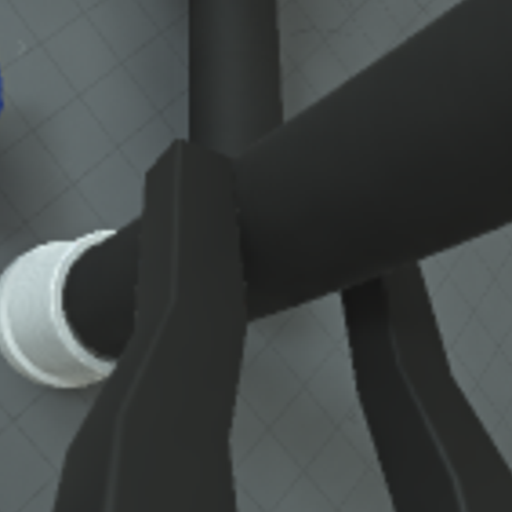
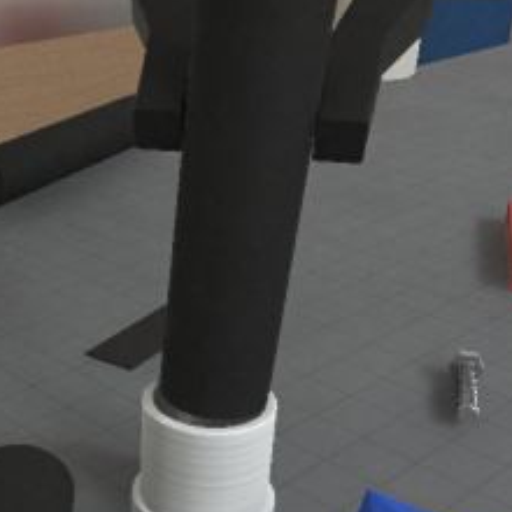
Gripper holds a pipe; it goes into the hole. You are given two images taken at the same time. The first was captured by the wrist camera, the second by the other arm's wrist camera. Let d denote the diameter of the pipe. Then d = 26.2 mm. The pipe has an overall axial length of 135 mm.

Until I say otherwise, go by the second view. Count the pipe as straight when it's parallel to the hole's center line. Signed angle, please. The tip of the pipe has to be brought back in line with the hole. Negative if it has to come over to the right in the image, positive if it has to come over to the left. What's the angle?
-3.0°

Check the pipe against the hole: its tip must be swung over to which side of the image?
Right

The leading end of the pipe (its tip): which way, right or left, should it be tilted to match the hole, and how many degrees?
Right, 3.0°

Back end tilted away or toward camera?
toward

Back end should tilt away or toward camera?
away

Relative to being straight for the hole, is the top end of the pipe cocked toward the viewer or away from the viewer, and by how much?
Toward the viewer, 3.8°

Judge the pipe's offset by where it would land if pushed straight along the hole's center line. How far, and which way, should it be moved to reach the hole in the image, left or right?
1 mm left

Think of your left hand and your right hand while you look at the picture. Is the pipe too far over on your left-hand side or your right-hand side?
It's too far over on the right-hand side.

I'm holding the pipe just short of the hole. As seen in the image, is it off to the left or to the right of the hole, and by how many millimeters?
To the right, 1 mm
